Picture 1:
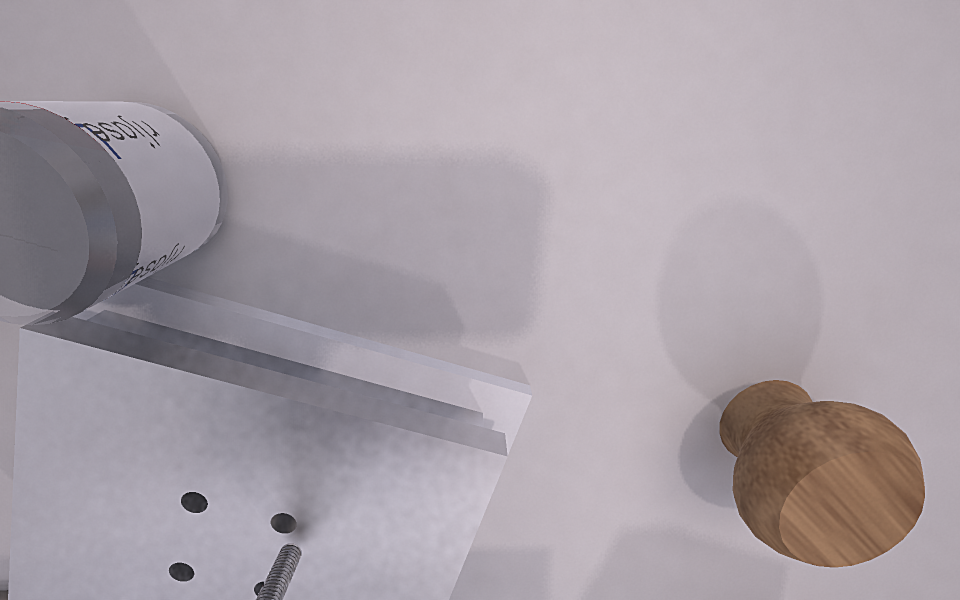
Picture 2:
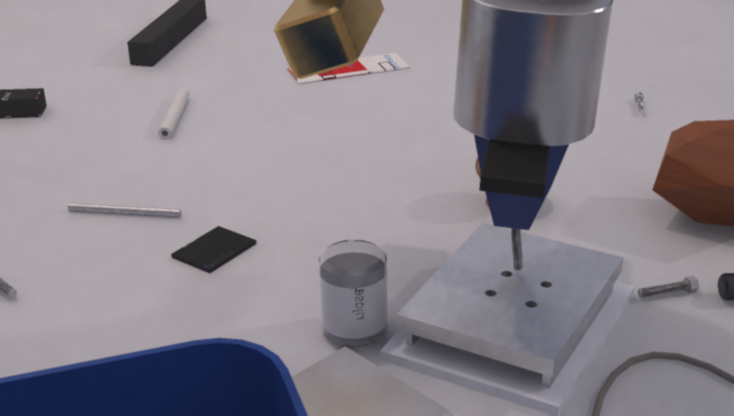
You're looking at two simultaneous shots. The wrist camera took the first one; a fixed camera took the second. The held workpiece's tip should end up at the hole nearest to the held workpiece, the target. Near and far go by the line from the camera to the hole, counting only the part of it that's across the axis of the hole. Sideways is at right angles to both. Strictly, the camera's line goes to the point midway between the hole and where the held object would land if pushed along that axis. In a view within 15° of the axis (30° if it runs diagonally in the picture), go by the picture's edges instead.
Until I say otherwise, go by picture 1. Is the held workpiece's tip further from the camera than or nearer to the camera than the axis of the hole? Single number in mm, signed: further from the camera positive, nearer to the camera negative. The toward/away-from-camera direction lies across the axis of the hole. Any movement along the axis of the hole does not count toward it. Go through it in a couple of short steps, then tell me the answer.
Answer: Picture 1: tip at [291, 551], hole at [283, 523]
Picture 2: tip at [518, 268], hole at [506, 273]
Let g be the gap along the axis, d the offset away from picture 1's camera, and s the offset to the right in picture 1
s ≈ 3.3 mm
In picture 1 it looks 4.0 mm out along the axis: 0.71 g + 0.7 d - 0.01 s = 4.0
In picture 2 it looks 2.5 mm out along the axis: 0.85 g - 0.24 d + 0.47 s = 2.5
Solving: g = 2.1 mm, d = 3.6 mm
=> 3.6
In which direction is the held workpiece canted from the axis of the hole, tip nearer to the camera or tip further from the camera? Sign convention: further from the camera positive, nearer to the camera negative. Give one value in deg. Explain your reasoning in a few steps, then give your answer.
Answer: If it were straight, the held workpiece would be seen about 47° from end-on
It's seen about 42° from end-on
Its back end leans 47 - 42 = 5° nearer to the camera, so its tip points further from the camera
=> 5
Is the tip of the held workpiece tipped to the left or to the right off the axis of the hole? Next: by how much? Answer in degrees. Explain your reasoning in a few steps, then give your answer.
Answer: Tip at [291, 551]
10 mm back along its center line: [271, 594]
If it were straight, that would be at [272, 599]
The difference has a component of 3.0 px to the left
At about 6.17 px/mm, that's 3.0 / 6.17 = 0.5 mm
Its back end leans asin(0.5 / 10) = 3° that way, so its tip points to the right
=> right, 3°
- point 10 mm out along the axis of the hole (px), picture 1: [264, 567]
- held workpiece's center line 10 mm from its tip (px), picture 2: [516, 247]
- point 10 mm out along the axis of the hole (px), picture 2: [507, 252]
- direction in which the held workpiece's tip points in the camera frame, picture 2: [0.13, 0.88, 0.46]
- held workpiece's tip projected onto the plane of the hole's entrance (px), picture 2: [518, 272]
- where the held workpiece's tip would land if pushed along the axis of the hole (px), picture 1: [295, 542]
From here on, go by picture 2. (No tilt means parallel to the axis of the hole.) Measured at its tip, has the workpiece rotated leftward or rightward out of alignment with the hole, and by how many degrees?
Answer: Rightward, 6°
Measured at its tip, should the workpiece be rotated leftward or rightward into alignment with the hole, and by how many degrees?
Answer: Leftward, 6°
